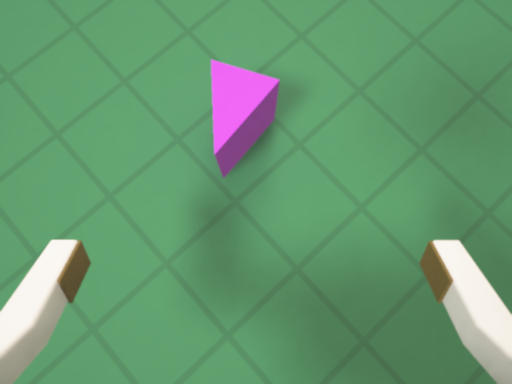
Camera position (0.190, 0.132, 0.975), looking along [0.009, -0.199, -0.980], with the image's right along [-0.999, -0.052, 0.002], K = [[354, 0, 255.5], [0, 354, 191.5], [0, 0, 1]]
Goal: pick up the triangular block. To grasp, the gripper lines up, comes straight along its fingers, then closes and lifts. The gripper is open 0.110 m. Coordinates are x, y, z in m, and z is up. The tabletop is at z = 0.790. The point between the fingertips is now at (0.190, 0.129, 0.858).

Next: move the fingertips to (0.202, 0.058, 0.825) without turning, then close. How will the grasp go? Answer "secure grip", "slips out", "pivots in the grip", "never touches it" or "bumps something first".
secure grip
